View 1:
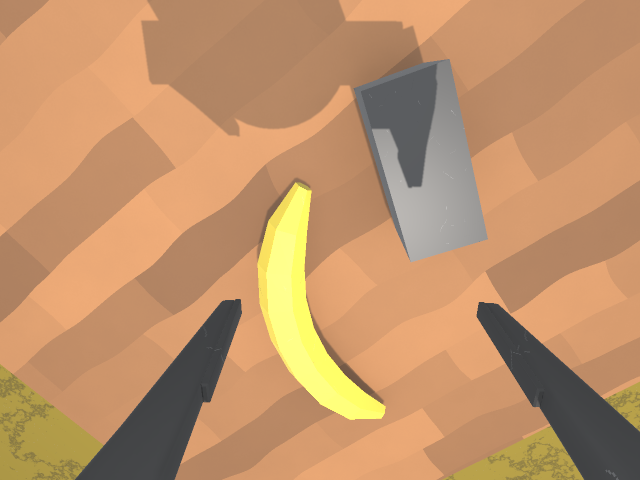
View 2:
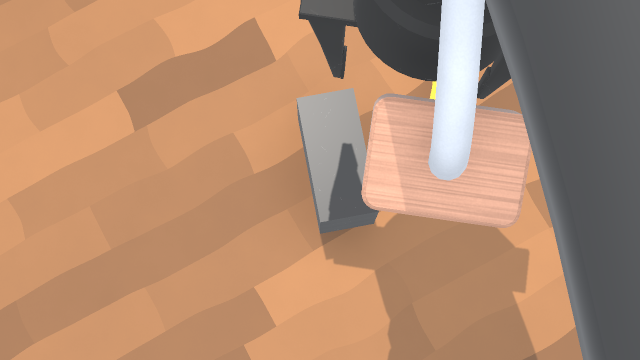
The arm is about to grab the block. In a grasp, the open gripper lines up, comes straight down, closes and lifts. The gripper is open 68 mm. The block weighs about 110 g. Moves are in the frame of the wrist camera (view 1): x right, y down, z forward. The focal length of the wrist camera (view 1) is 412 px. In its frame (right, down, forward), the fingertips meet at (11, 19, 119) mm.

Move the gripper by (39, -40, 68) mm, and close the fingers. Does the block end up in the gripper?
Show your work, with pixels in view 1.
Open fingertips: (356, 194) and (506, 195)
Their height above the table: 31 mm
Way in: clear.
The fingers overlap it by 14 mm from their tips.
Width at the pads: 37 mm
Once gripped, the pads press on it about 20° from head-on.
Weight: about 110 g
Center of mass: (417, 159), 15 mm horizontally from the middle of where it's gripped
The pads can hold that.
Answer: Yes.
